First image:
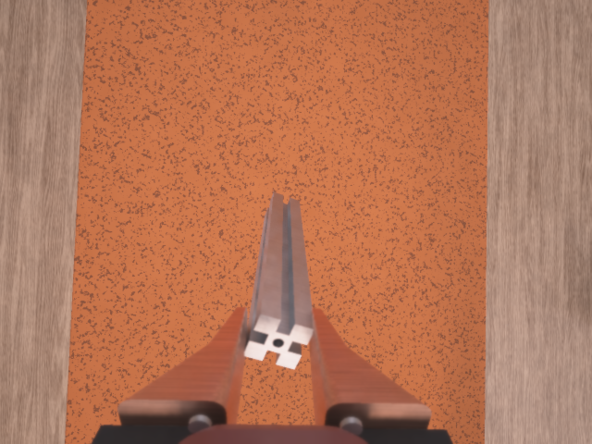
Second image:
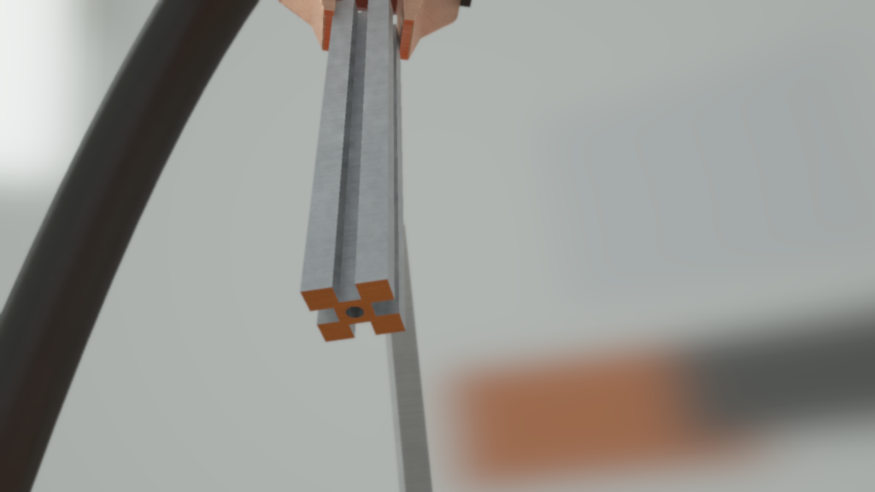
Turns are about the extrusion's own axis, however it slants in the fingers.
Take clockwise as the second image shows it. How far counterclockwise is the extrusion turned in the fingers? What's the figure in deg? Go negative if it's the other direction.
19
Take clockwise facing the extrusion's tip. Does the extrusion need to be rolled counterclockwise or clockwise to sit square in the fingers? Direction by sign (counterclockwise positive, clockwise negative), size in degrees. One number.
-19
